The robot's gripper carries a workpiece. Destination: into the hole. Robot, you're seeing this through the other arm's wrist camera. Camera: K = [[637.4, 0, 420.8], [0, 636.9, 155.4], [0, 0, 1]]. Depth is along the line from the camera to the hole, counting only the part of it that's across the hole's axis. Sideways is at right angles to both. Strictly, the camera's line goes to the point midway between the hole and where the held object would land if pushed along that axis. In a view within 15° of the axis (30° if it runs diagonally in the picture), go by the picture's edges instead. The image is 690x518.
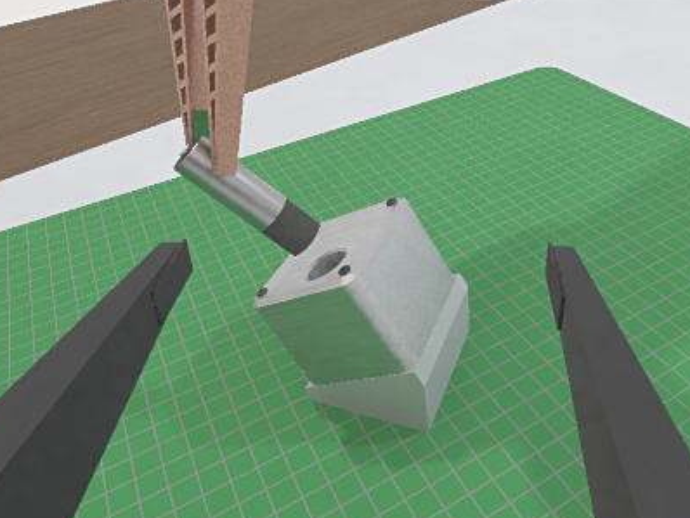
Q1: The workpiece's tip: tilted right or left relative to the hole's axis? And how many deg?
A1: Right, 18 degrees

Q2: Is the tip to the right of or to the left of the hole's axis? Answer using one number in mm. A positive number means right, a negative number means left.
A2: 0

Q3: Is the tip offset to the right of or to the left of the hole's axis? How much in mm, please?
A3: 0 mm
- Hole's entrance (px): (325, 263)
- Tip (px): (306, 239)
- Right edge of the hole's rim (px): (344, 250)
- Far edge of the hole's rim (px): (320, 257)
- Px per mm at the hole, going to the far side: 1.0
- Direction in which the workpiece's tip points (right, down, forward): [0.70, 0.61, 0.36]
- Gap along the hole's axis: 11 mm
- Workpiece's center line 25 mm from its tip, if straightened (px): (266, 181)
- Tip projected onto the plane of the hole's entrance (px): (323, 264)
